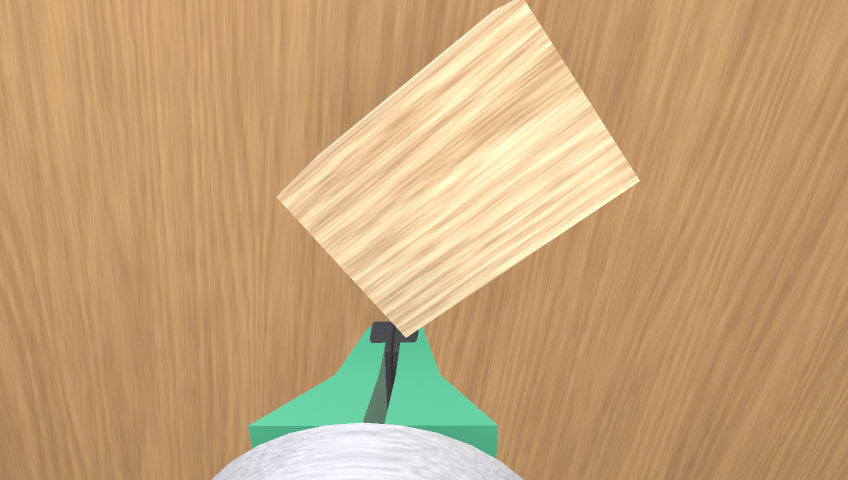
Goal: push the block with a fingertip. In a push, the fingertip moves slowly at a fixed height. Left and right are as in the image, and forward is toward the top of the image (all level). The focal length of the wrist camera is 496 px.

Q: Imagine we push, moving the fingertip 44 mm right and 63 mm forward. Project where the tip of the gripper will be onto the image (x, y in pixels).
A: (576, 131)

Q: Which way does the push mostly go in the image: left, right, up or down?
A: up

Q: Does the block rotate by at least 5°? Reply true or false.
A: true

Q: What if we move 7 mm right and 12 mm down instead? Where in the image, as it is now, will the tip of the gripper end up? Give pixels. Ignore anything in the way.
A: (422, 329)

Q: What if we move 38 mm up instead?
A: (385, 454)

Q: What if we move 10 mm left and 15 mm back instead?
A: (365, 394)
